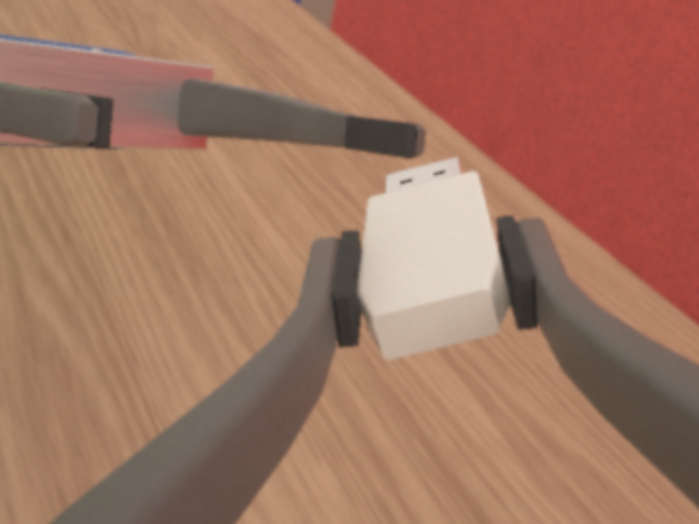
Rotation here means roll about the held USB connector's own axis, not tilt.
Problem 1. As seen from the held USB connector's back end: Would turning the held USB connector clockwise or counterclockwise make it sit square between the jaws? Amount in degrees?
Clockwise, 10 degrees

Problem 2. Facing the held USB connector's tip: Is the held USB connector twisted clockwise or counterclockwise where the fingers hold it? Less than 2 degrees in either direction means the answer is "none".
Clockwise
